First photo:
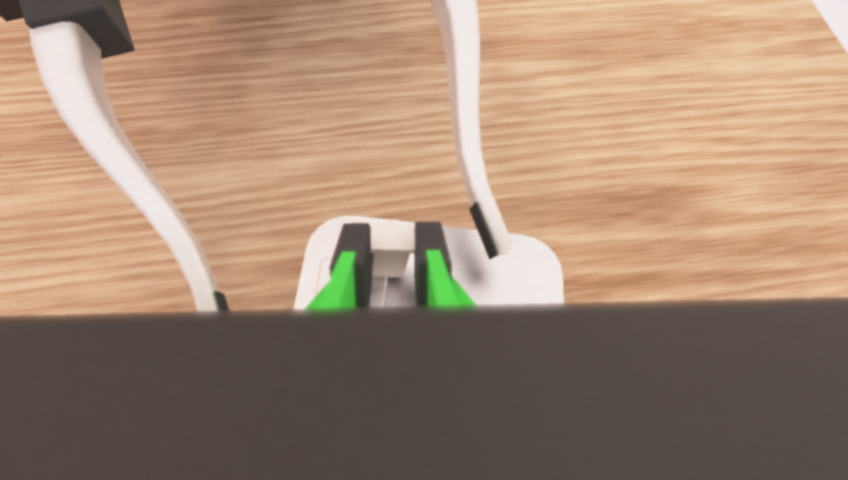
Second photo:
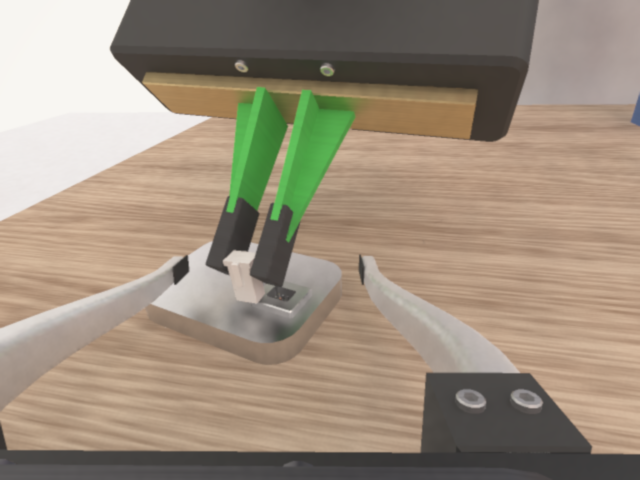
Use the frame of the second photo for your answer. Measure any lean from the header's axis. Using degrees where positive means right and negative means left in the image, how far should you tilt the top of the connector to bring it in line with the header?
4°

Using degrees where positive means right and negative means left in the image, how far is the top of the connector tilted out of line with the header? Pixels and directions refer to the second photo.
-4°

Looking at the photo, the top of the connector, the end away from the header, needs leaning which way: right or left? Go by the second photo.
right

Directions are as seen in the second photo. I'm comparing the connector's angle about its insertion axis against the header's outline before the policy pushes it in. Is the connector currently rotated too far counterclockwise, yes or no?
Yes.

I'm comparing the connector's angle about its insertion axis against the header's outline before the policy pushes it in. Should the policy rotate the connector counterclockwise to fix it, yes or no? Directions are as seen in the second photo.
No.

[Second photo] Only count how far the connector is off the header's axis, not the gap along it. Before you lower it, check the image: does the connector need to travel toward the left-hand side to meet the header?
No

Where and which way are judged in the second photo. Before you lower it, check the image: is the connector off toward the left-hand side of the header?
Yes
